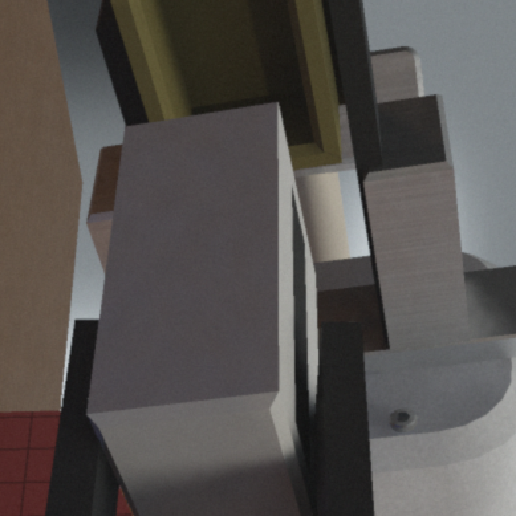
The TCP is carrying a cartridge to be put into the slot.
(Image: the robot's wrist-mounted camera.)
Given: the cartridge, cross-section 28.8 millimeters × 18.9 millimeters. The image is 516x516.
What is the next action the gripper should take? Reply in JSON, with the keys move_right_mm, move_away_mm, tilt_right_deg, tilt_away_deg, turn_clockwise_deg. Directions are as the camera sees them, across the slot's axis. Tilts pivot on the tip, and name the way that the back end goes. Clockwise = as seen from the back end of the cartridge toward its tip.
{"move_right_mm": -0.1, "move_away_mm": -0.3, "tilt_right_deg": 0, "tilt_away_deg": 0, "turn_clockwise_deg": 0}
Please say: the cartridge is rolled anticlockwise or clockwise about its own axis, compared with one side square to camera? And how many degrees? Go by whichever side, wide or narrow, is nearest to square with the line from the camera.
14° anticlockwise
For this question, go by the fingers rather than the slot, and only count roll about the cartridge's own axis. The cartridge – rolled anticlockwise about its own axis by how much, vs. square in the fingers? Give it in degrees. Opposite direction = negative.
12
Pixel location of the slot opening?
(230, 76)
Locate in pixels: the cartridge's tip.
(225, 199)
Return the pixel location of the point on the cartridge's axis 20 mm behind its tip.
(221, 309)
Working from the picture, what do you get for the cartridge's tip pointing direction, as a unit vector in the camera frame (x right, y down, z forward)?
[0.02, -0.75, 0.66]
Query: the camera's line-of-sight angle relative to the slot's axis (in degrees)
35
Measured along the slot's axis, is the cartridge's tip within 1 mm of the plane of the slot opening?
no
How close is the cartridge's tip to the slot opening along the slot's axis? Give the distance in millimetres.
26.9 mm
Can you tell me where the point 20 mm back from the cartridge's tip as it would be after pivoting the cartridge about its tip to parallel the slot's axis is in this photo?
(221, 309)
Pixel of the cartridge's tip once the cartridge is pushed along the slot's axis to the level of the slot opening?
(230, 78)
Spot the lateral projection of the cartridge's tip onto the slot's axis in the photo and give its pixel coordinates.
(225, 198)
